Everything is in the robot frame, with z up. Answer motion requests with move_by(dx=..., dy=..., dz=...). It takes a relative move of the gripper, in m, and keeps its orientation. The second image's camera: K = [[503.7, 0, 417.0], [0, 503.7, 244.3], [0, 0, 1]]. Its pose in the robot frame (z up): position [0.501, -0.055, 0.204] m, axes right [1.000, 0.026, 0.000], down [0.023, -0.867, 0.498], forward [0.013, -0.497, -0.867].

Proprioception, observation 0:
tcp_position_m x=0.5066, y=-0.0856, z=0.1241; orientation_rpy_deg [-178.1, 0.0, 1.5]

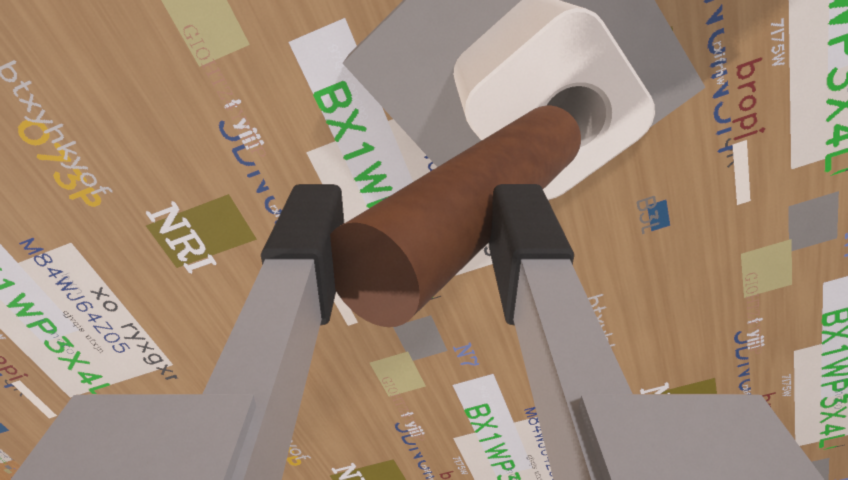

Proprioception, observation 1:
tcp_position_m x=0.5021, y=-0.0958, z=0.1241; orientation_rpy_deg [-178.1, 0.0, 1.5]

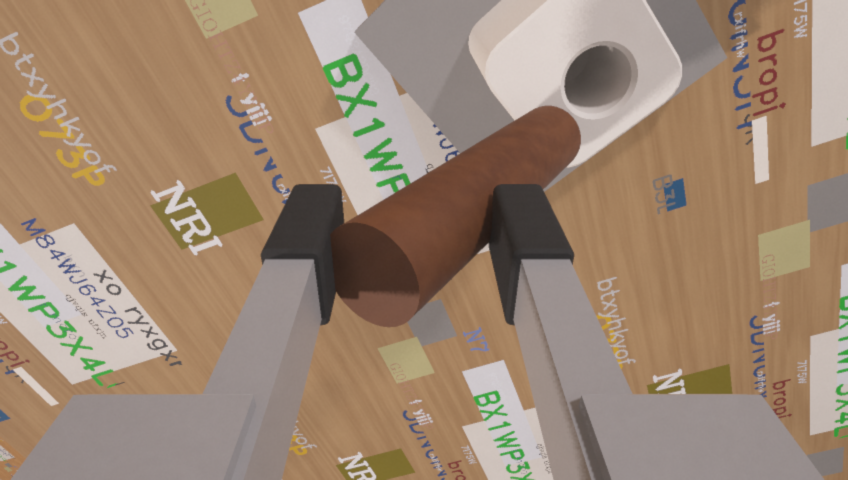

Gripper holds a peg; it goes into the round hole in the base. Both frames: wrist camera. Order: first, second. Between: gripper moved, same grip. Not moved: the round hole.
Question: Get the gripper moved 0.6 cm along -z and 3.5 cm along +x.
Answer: move_by(dx=0.0350, dy=0.0000, dz=-0.0060)
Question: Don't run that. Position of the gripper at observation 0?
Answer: x=0.5066, y=-0.0856, z=0.1241
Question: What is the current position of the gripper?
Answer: x=0.5021, y=-0.0958, z=0.1241
